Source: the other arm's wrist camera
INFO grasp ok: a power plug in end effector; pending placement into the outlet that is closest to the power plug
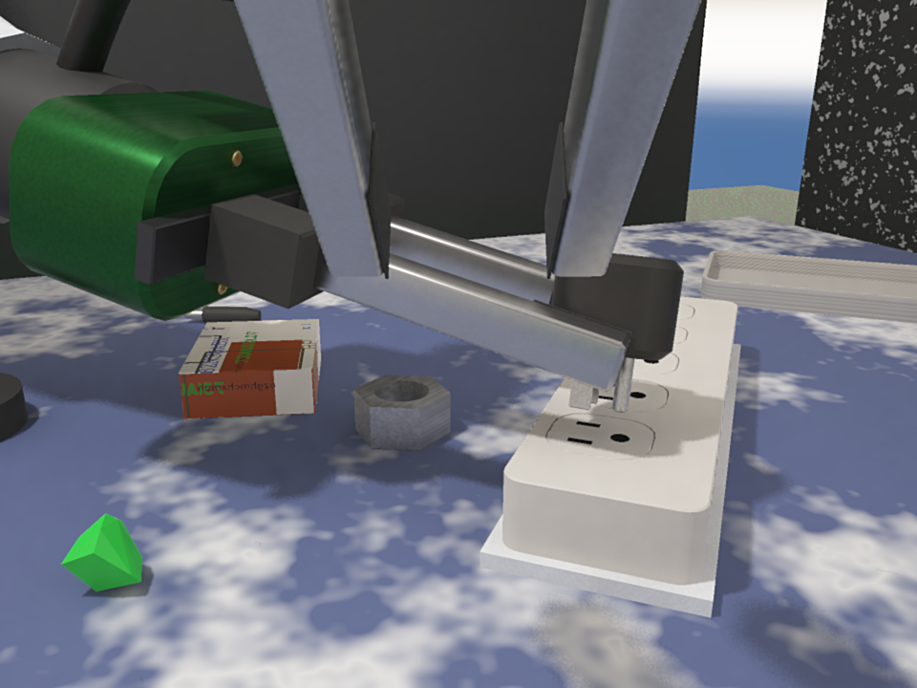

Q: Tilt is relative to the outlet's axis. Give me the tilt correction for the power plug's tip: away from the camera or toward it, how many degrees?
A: Away from the camera, 13°
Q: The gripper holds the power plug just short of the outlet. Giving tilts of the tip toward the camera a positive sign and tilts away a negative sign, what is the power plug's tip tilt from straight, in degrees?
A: +13°
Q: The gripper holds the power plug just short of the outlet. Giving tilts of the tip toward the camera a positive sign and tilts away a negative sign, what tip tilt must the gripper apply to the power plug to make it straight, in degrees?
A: -13°
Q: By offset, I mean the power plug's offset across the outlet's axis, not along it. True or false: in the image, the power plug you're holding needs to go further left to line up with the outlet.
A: False
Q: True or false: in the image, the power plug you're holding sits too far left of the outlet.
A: True
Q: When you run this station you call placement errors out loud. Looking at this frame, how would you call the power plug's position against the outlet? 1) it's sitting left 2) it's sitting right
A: 1
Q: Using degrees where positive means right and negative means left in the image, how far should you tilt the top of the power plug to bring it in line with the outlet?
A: -4°
